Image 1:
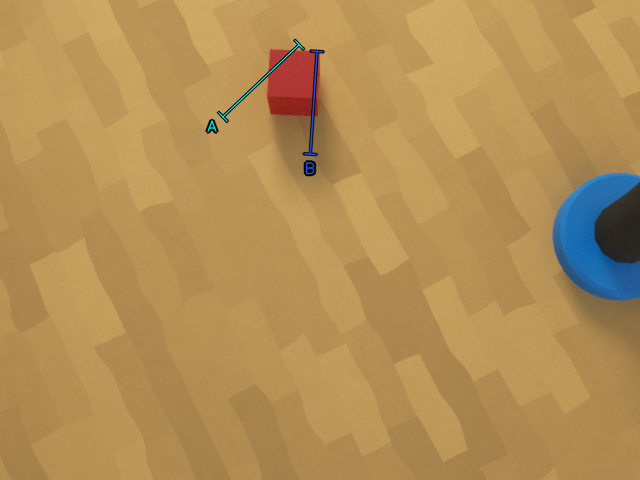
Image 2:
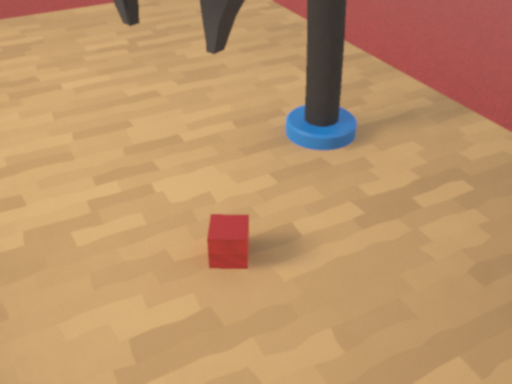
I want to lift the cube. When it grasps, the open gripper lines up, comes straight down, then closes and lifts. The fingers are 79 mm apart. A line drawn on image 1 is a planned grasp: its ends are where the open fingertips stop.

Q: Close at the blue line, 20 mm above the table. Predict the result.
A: It's held firmly, and lifts cleanly.
